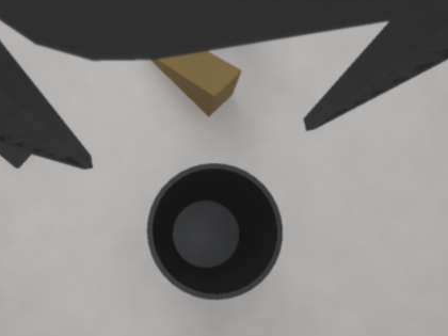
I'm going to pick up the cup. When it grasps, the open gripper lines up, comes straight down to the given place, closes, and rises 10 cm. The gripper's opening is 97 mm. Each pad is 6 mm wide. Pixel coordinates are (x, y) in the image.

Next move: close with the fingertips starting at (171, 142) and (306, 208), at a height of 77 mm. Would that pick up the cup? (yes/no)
no
